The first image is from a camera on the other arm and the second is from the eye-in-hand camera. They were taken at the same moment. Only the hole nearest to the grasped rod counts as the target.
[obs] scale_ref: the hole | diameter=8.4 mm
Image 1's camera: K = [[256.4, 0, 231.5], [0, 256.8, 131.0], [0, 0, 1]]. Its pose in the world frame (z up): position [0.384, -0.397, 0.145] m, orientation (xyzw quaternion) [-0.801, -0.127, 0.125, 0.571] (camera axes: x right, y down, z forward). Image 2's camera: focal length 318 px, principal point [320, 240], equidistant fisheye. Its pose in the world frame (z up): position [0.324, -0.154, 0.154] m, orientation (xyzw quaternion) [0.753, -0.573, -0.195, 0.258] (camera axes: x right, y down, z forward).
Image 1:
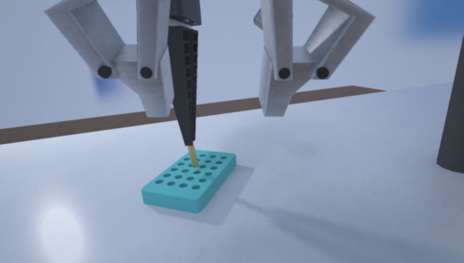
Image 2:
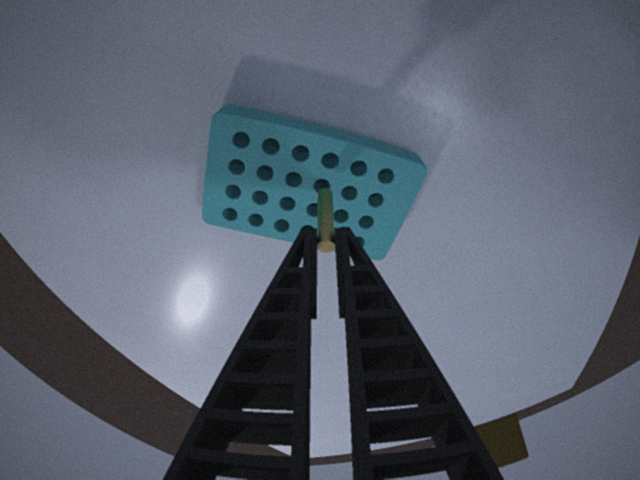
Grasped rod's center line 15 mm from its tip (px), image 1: [192, 153]
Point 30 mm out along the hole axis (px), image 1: [194, 146]
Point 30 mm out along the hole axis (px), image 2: [322, 220]
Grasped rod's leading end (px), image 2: [325, 194]
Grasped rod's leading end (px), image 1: [196, 166]
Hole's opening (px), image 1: [196, 172]
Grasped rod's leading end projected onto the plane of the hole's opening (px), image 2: [325, 186]
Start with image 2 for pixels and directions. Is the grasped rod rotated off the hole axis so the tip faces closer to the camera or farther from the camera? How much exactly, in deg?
8° closer
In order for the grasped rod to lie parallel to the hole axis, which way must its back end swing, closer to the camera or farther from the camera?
Closer
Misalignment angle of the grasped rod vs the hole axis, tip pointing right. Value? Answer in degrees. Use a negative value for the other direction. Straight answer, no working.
0
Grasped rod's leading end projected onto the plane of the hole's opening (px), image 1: [196, 172]
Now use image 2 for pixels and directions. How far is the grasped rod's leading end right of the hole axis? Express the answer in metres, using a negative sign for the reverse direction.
0.0015
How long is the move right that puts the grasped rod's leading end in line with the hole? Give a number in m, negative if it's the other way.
-0.0015
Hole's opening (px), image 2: [321, 186]
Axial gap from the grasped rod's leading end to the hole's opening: 0.0078 m
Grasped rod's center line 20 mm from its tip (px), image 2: [325, 222]
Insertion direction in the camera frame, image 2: [0.00, -0.61, 0.79]
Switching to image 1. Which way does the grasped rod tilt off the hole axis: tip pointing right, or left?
Right
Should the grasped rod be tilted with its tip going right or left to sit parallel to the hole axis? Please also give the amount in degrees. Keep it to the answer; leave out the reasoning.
7° left
